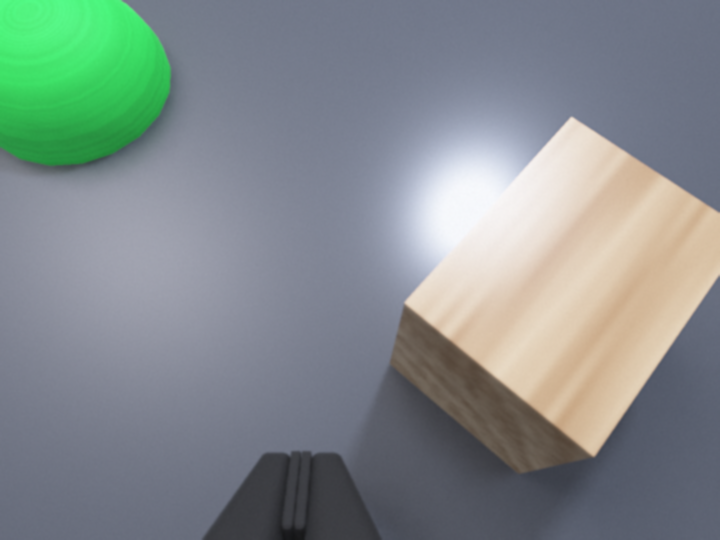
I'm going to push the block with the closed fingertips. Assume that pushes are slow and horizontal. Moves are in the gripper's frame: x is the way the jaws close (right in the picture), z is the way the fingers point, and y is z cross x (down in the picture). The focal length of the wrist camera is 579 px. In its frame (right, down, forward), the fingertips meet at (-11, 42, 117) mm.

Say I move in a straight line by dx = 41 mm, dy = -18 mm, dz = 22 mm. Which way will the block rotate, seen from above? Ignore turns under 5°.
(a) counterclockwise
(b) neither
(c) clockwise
b

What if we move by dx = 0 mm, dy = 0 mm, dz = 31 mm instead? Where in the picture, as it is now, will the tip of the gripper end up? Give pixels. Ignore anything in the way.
(312, 378)

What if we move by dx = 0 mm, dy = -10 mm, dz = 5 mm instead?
(302, 423)

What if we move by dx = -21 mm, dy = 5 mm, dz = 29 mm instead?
(226, 401)

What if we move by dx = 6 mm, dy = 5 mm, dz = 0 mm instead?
(333, 496)
